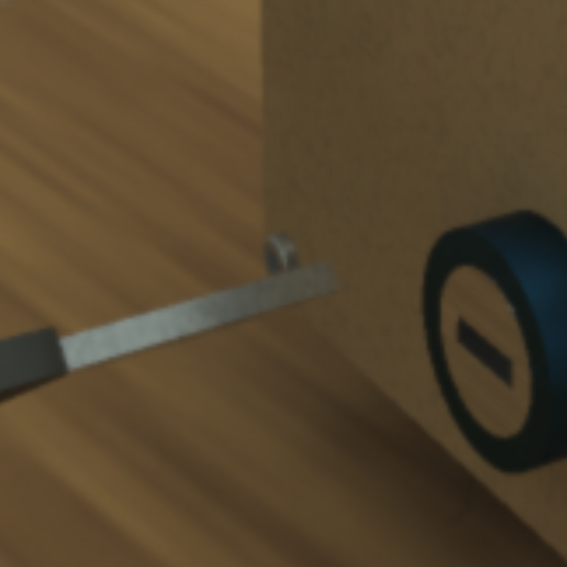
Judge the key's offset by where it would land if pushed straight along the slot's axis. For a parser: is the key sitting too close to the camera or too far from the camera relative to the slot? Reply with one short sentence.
It is too far from the camera.
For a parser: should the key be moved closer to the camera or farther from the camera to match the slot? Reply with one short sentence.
It should be moved closer to the camera.
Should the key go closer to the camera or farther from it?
Closer
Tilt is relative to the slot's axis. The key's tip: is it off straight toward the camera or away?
Away, by 13.5°.
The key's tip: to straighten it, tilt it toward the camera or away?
Toward, by 13.5°.
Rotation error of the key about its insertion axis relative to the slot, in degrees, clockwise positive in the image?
-36.8
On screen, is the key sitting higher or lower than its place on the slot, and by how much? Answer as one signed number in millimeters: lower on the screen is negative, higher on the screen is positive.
+9.3 mm
